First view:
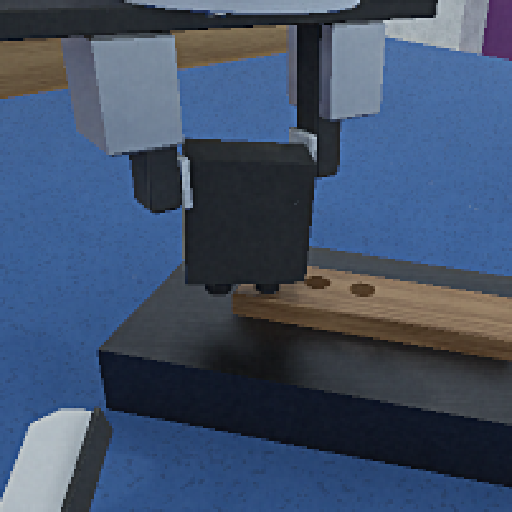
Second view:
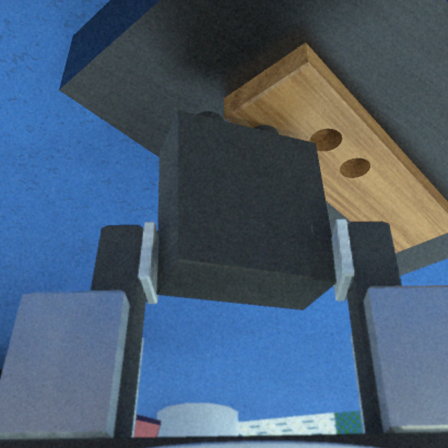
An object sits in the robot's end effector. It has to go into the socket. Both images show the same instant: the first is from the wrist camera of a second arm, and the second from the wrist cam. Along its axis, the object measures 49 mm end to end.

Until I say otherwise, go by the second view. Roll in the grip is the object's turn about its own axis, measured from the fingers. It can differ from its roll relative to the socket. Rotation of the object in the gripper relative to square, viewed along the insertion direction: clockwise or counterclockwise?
Clockwise
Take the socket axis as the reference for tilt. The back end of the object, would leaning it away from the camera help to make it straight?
No
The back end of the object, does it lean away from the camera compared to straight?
Yes
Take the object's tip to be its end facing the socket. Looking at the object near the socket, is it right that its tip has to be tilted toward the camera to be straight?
No
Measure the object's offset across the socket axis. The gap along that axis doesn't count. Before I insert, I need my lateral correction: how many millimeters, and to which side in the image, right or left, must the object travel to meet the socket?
29 mm, right
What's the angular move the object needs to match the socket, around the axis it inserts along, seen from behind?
27 degrees clockwise
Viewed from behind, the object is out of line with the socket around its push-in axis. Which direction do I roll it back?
Clockwise
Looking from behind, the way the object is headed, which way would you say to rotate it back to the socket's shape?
Clockwise.
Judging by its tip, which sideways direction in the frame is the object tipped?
Left
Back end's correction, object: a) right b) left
b
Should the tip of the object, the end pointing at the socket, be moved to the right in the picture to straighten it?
Yes
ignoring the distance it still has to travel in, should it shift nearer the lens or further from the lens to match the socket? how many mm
further from the lens, 17 mm
